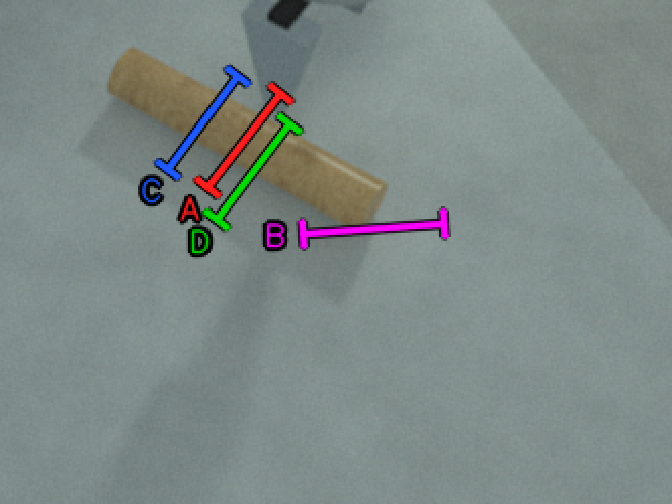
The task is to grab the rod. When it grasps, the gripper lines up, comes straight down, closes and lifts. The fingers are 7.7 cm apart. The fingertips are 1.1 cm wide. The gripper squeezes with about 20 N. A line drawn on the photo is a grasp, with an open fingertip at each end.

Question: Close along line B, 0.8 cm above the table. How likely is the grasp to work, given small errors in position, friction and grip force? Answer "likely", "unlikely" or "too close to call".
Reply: unlikely
